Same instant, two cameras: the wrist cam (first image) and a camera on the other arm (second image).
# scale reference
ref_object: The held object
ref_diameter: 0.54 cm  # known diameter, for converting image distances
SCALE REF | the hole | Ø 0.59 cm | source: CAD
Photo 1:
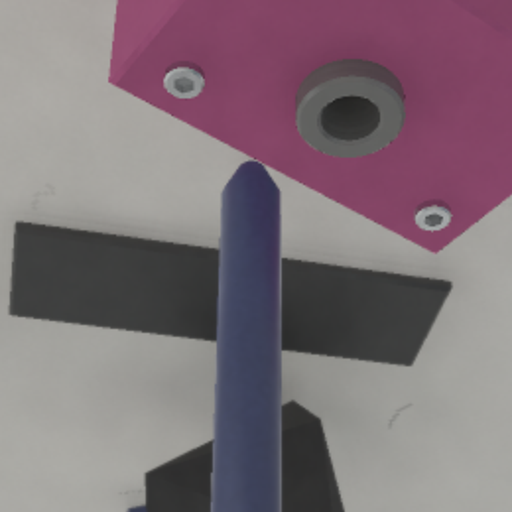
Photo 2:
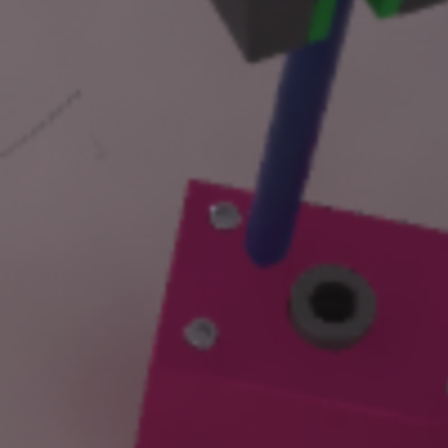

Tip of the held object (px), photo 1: (251, 170)
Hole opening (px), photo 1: (350, 121)
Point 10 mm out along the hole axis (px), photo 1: (354, 195)
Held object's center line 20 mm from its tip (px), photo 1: (248, 344)
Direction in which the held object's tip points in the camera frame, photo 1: [0.01, -0.82, 0.57]
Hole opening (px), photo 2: (334, 300)
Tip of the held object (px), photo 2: (262, 258)
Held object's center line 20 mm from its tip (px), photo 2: (286, 163)
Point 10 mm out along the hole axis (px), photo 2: (347, 258)
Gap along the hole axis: 10 mm
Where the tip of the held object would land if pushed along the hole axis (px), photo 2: (251, 303)
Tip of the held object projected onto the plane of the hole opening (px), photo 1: (252, 92)
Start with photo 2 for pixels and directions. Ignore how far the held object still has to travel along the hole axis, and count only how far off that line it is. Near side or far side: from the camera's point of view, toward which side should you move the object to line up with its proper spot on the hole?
Far side
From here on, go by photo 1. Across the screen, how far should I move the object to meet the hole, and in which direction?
10 mm to the right
